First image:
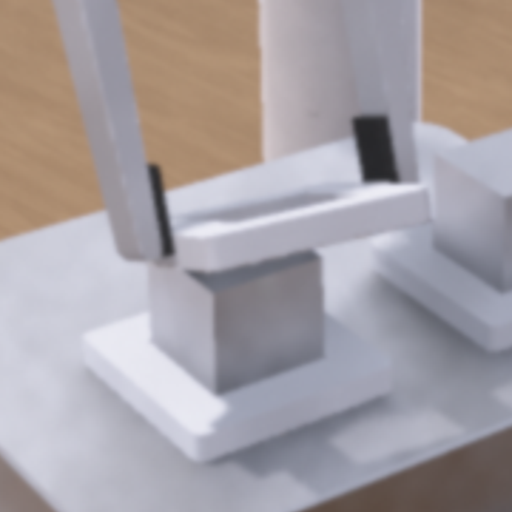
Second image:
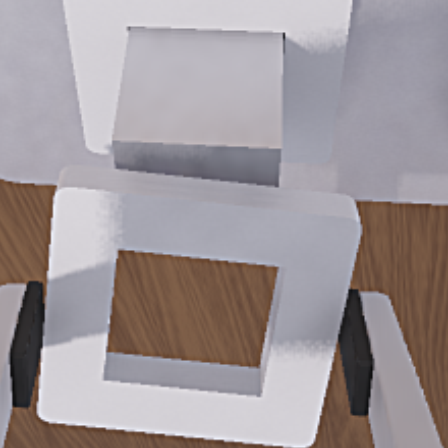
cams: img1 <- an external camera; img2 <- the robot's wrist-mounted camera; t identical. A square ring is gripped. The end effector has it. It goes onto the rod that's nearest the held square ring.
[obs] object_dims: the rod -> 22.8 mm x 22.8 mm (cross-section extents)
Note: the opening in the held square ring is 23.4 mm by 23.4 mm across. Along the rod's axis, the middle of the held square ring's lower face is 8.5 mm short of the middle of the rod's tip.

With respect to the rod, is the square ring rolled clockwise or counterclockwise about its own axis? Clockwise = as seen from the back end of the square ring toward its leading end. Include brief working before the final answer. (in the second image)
Across its leading end, its midline runs from [51, 283] to [332, 313]
Matched to the rod, that would run from [51, 297] to [334, 299]
So it's rolled about 7° clockwise
Answer: clockwise
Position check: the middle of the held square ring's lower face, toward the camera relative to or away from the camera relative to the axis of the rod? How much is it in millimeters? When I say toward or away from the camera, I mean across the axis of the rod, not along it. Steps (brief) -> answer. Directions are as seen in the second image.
The second image: leading end at [192, 298], rod at [197, 192]
The first image: leading end at [277, 241], rod at [234, 249]
Let g be the gap along the axis, d the offset away from the second image's camera, and s the offset to the right in the second image
s ≈ 0.5 mm
In the second image it looks 15.3 mm out along the axis: 0.83 g + 0.55 d = 15.3
In the first image it looks 1.2 mm out along the axis: 0.88 g - 0.43 d + 0.22 s = 1.2
Solving: g = 8.5 mm, d = 14.9 mm
Answer: away, 14.9 mm
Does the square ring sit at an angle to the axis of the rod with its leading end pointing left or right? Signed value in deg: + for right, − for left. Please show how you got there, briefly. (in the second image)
Leading end at [192, 298]
10 mm back along its center line: [191, 345]
If it were straight, that would be at [187, 363]
The difference has a component of 2.7 px right
At about 7.2 px/mm, that's 2.7 / 7.2 = 0.4 mm
Its back end leans asin(0.4 / 10) = 2° that way, so its leading end points left
Answer: -2
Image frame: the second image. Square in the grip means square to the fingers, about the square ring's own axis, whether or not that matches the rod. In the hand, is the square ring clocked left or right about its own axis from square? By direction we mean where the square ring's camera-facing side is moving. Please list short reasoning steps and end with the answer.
Across its leading end, its midline runs from [51, 283] to [332, 313]
Square in the fingers, that would run from [51, 295] to [334, 301]
So it's rolled about 6° right
Answer: right
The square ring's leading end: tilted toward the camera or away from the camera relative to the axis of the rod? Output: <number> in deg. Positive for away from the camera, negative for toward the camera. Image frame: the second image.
23
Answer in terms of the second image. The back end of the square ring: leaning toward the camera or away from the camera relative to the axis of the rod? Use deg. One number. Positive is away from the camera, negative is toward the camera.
-23
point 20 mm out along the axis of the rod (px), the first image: [231, 149]
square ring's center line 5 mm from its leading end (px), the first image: [272, 212]
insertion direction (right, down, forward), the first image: [-0.04, 0.89, 0.45]
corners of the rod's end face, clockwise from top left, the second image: [111, 140], [281, 148], [274, 239], [123, 231]
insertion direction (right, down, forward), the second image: [0.08, -0.72, 0.69]
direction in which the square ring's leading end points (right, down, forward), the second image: [0.02, -0.40, 0.92]
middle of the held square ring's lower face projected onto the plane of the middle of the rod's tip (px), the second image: [196, 247]
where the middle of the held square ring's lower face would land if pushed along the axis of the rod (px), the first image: [277, 284]
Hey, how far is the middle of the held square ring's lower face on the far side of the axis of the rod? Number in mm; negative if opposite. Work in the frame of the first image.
-12.9
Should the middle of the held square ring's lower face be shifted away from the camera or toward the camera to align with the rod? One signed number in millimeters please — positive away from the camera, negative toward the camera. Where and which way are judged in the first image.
12.9
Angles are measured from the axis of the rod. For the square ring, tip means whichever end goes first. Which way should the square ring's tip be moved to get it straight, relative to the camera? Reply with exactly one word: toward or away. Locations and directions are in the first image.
away
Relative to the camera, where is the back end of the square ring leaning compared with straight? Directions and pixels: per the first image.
Away from the camera
